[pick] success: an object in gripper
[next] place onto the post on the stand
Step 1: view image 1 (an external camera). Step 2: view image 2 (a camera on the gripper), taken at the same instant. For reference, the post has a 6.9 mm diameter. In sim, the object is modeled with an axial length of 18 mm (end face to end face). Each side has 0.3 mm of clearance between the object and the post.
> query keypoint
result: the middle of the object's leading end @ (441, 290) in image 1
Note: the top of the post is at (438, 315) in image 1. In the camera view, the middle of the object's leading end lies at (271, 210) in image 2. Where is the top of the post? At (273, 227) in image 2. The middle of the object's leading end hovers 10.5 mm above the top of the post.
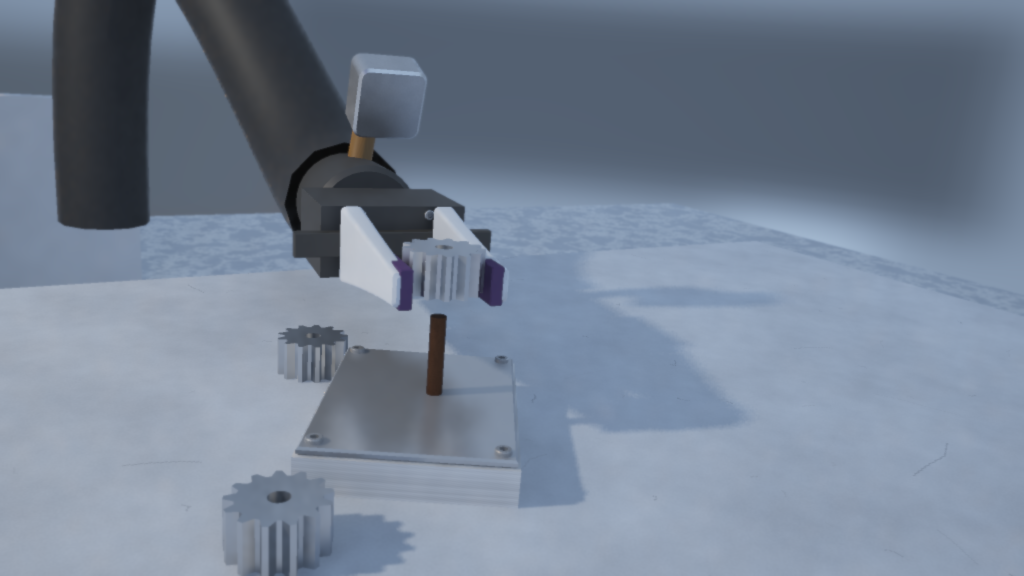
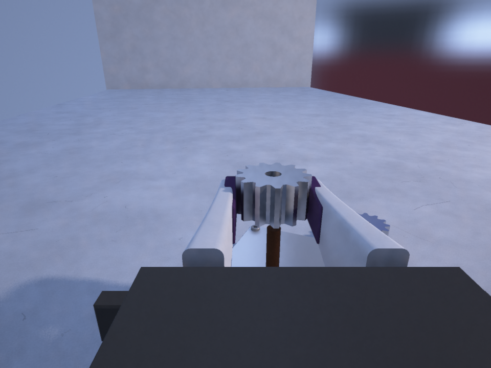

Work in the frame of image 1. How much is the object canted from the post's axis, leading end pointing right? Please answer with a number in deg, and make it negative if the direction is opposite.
0
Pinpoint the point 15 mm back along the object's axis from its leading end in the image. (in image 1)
(443, 254)
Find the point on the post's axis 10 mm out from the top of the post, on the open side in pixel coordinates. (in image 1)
(440, 292)
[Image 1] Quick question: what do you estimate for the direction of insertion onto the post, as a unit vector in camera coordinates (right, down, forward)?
[-0.08, 0.96, 0.26]
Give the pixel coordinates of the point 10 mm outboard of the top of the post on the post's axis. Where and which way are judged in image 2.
(274, 209)
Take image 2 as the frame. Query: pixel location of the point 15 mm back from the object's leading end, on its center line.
(272, 180)
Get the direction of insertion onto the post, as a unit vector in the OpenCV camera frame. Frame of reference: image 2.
[0.00, 0.93, 0.37]
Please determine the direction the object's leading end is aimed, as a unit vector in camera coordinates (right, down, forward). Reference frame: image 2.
[0.00, 0.93, 0.37]
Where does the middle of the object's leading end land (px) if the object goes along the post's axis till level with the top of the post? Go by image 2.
(271, 230)
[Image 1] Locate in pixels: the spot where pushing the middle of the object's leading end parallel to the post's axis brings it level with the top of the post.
(440, 314)
